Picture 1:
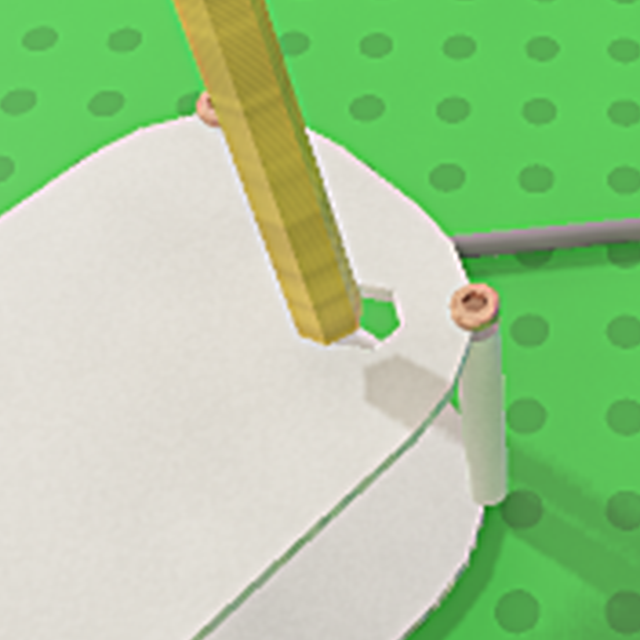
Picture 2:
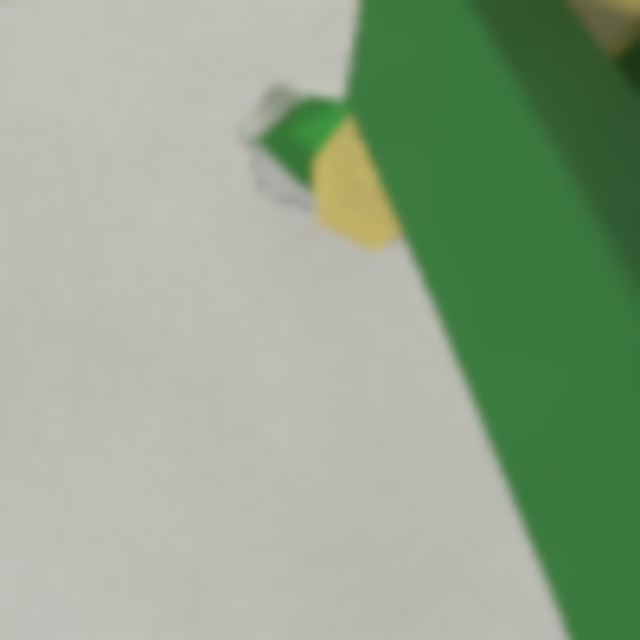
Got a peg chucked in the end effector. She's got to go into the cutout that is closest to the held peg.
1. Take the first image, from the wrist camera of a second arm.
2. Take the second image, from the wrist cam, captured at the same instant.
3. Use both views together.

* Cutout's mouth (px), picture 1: [363, 316]
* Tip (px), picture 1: [330, 318]
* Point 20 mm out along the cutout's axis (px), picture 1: [343, 198]
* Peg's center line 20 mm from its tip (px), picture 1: [281, 178]
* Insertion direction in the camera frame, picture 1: [-0.04, 0.67, 0.74]
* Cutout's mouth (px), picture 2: [310, 143]
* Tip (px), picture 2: [370, 191]
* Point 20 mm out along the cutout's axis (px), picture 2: [418, 60]
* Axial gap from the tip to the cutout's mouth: 4.9 mm
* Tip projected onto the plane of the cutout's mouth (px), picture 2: [345, 208]
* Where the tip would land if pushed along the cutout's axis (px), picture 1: [335, 345]
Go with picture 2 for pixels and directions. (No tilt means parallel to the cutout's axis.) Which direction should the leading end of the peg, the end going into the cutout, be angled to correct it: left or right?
left
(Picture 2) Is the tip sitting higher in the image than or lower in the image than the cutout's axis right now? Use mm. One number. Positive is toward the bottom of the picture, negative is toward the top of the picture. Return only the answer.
3.9
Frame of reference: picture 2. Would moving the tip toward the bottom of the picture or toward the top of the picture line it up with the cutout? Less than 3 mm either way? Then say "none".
Up
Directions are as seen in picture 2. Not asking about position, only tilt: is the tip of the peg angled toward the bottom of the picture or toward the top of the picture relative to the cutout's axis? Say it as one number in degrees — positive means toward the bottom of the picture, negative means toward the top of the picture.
-3
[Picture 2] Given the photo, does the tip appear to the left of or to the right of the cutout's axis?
Right
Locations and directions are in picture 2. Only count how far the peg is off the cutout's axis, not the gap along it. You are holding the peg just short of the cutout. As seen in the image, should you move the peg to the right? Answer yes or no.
No
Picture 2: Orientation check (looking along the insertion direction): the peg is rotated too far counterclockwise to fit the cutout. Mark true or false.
False
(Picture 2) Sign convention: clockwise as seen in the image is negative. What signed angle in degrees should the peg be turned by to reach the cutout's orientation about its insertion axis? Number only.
17
